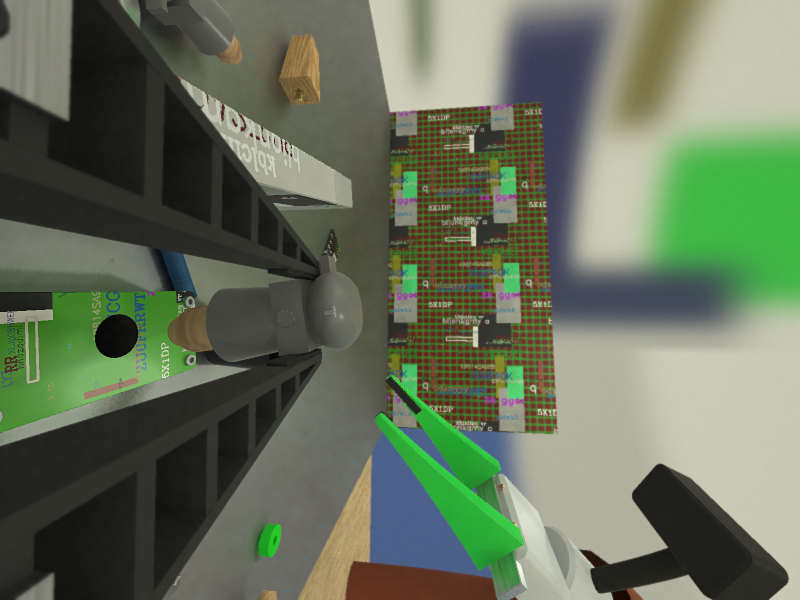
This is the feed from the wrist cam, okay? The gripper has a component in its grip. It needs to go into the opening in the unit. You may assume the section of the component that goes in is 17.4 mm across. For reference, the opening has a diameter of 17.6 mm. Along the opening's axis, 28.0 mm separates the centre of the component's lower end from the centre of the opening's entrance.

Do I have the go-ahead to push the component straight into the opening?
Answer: Not yet. Swing the component's rear end 7.7 deg toward the bottom of the picture, pivoting on its tip. Shift the component 1.7 mm toward the bottom of the picture and 1.9 mm away from the viewer. Then push it straight in.

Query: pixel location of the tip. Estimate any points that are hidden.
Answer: [178, 332]

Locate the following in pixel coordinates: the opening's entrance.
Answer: [118, 335]

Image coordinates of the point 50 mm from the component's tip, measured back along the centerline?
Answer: [300, 315]

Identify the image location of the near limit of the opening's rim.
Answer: [95, 335]

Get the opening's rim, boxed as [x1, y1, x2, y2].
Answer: [95, 314, 138, 357]

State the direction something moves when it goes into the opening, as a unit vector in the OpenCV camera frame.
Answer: [-0.99, 0.00, 0.11]

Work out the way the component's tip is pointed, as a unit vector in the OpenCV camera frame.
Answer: [-0.99, 0.14, 0.09]

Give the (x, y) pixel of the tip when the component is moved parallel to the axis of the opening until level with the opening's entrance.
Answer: [113, 331]

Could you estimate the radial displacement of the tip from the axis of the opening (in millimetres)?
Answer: 2.6 mm
